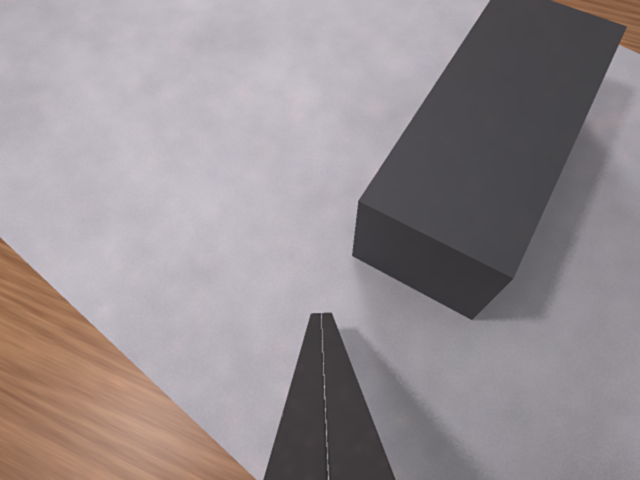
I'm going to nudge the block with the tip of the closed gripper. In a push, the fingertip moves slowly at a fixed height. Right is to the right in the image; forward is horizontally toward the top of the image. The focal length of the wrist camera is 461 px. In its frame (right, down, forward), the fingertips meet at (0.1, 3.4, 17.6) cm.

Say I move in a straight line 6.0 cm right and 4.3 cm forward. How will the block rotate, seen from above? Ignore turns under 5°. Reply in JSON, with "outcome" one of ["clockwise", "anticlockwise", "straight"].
{"outcome": "anticlockwise"}

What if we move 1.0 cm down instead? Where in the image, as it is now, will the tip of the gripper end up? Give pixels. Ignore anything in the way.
(322, 335)
